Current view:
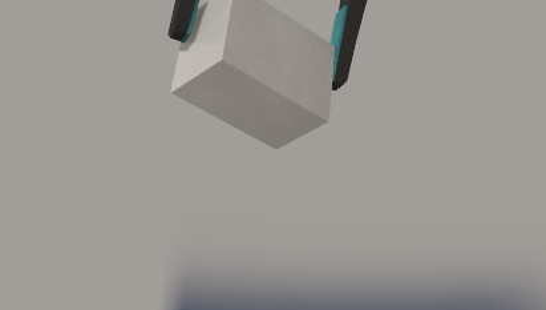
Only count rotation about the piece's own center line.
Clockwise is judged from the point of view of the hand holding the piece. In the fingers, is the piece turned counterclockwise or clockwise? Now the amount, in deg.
counterclockwise, 19 deg
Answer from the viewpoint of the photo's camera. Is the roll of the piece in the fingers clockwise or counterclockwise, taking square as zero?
clockwise
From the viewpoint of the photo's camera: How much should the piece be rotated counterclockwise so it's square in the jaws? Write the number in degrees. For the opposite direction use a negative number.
19
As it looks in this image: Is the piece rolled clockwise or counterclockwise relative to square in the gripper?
clockwise
